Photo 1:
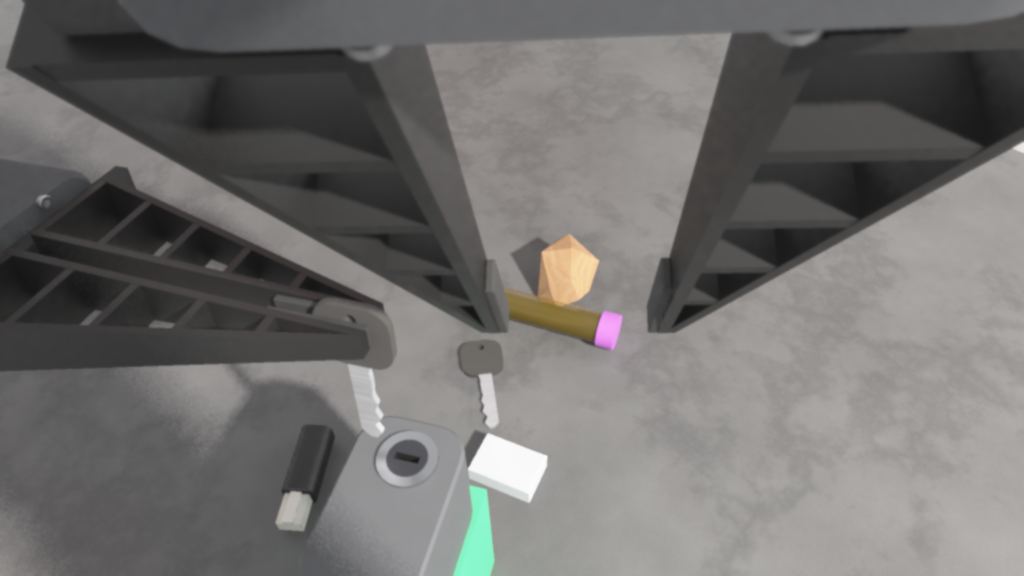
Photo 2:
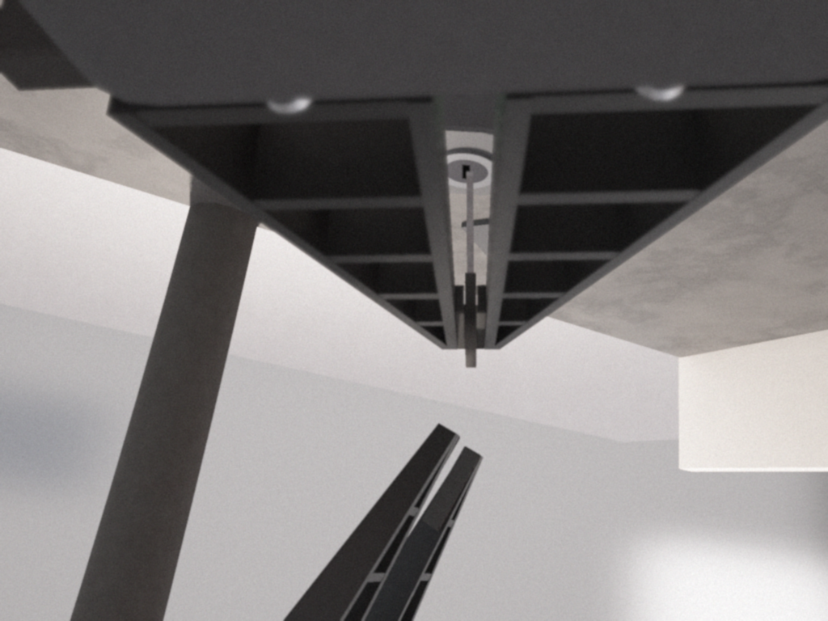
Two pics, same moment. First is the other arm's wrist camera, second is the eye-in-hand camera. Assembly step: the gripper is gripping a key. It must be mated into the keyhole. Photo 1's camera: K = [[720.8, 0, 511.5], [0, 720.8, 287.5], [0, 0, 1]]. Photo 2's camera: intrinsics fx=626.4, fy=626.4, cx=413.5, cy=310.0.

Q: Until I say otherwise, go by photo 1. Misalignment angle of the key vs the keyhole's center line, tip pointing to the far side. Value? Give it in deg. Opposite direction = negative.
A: -5
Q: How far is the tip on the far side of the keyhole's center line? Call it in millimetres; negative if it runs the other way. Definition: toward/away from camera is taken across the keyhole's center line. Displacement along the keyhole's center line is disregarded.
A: 8
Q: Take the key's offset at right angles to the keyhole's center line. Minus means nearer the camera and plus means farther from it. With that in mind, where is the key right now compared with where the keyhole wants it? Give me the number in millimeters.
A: +8 mm
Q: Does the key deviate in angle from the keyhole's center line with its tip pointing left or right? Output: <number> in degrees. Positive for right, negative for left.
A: -3
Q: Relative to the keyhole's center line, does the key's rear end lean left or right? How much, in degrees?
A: Right, 3 degrees
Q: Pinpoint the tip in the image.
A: (375, 434)
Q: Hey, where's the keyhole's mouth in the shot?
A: (407, 457)
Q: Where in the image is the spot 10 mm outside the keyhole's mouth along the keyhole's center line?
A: (402, 441)
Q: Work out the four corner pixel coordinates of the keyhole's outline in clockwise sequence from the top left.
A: (396, 451), (420, 457), (417, 464), (393, 458)
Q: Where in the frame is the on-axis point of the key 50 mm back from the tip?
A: (352, 322)
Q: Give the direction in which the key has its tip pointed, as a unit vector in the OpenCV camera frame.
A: [0.00, 0.76, 0.65]
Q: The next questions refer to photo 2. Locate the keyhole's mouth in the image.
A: (466, 171)
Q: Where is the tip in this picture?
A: (469, 174)
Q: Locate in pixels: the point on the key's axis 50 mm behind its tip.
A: (470, 337)
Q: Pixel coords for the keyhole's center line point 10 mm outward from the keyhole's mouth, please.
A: (462, 200)
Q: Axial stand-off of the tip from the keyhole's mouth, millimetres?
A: 7 mm
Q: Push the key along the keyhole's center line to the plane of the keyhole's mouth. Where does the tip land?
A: (472, 153)
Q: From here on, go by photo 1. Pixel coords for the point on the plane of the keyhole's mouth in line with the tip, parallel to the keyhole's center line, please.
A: (379, 445)
